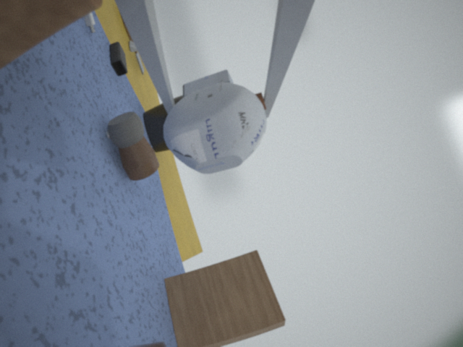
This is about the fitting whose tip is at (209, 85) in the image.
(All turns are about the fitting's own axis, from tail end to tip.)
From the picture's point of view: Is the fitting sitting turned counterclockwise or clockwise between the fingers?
counterclockwise
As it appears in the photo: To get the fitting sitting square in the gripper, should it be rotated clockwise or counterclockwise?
clockwise
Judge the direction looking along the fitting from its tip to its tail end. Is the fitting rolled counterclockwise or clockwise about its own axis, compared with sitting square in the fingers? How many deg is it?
clockwise, 19°
